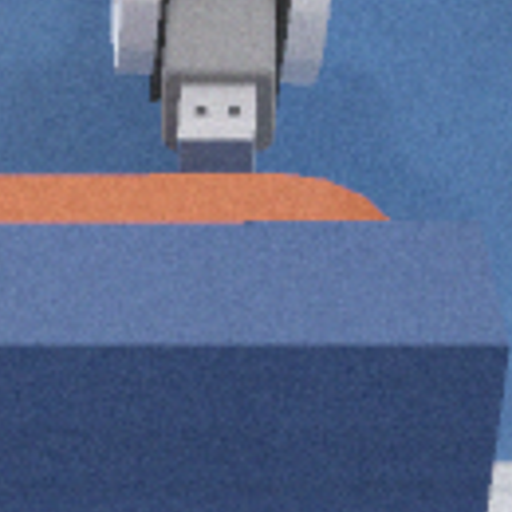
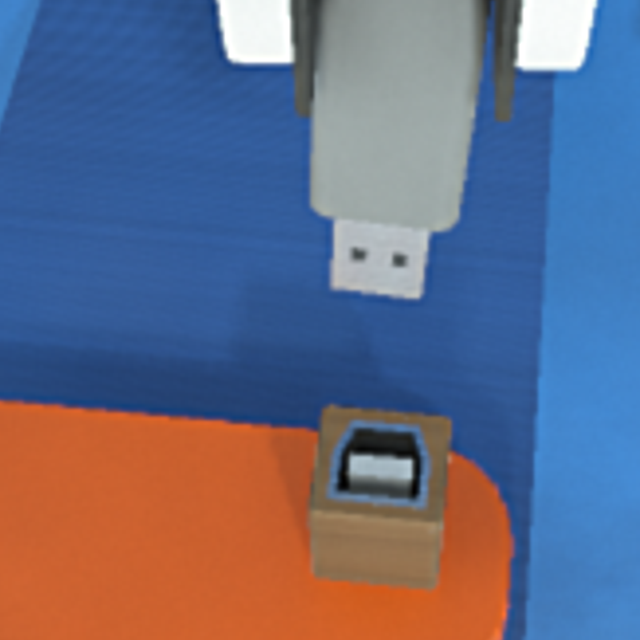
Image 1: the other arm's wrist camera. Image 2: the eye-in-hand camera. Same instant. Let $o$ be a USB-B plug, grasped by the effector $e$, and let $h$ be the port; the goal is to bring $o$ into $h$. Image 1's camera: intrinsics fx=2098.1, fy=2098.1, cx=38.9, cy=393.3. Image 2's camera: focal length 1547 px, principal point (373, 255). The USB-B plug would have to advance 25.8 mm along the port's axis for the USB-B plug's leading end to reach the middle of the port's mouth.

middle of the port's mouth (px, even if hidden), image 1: (234, 253)

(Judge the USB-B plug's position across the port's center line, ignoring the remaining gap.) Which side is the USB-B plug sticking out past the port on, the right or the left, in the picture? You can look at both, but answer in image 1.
left
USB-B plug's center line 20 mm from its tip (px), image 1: (219, 77)

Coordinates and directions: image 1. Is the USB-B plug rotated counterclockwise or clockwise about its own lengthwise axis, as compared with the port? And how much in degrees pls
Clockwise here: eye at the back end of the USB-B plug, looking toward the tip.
clockwise, 1.2°
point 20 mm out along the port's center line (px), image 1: (227, 143)
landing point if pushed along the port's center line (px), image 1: (224, 309)
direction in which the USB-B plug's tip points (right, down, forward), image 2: [-0.05, 0.59, 0.81]
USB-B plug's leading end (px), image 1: (215, 168)
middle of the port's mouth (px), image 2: (380, 462)
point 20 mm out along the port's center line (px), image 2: (381, 356)

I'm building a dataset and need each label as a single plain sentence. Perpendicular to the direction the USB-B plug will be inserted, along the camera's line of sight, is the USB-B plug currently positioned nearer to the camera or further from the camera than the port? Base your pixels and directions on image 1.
It is positioned further from the camera.
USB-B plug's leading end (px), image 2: (380, 262)

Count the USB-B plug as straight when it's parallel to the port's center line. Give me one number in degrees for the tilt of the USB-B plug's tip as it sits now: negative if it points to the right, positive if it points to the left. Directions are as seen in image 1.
+3.0°

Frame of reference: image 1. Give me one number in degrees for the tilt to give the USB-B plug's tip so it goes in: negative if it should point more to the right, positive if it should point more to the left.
-3.0°
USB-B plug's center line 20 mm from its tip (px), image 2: (394, 115)
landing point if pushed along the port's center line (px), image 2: (379, 407)

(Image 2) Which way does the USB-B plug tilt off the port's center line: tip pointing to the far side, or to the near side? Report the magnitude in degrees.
0.0°

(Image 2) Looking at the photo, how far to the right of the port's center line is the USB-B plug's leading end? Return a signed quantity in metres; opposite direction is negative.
-0.0001
